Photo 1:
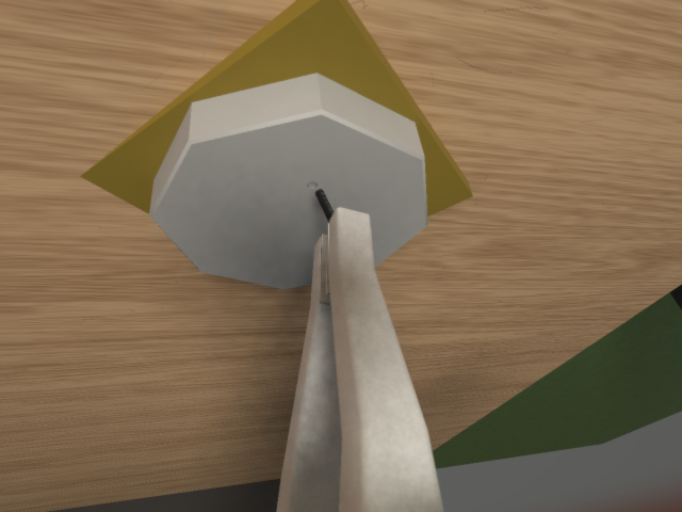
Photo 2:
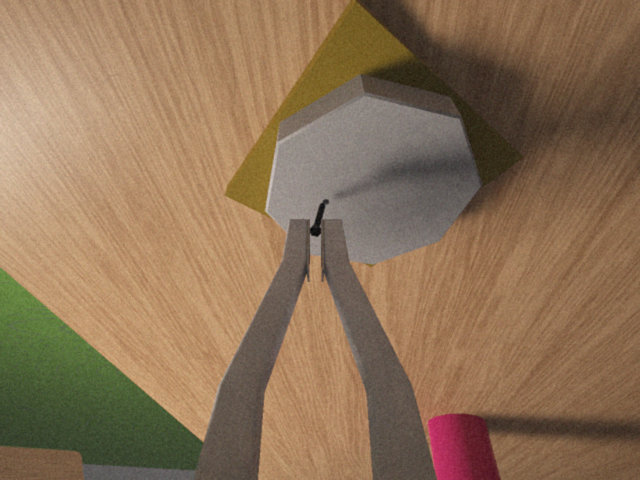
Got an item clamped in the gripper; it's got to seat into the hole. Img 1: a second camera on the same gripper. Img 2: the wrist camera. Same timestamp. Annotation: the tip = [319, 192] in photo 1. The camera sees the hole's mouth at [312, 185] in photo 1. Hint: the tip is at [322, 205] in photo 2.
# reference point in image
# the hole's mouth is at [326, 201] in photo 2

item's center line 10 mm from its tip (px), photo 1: [329, 213]
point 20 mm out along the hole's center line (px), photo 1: [317, 234]
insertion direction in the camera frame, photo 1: [-0.11, -0.84, 0.53]
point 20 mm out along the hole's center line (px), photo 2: [327, 232]
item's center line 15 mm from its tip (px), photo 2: [317, 222]
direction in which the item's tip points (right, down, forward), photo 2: [0.15, -0.59, 0.79]
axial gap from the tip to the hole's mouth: 4 mm
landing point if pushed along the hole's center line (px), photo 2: [322, 199]
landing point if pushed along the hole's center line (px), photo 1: [318, 182]
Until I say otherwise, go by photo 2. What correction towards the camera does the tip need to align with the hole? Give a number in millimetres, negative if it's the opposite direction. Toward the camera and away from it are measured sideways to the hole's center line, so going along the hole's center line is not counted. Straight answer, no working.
-1
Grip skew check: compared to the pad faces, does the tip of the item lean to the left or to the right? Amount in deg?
right, 9°
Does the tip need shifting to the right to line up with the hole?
yes
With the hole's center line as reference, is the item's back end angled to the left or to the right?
left
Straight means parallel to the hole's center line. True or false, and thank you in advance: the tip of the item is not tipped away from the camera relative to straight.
False
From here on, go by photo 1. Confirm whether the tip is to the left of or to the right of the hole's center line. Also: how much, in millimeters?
right, 2 mm
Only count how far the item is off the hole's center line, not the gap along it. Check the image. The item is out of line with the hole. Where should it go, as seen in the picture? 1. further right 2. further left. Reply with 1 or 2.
2
